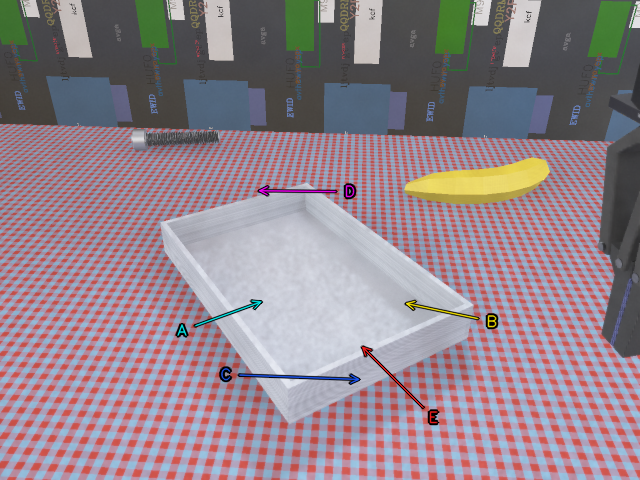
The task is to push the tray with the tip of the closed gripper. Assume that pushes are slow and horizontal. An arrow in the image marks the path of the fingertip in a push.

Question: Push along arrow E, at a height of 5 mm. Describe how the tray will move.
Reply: It slides along with almost no turn.
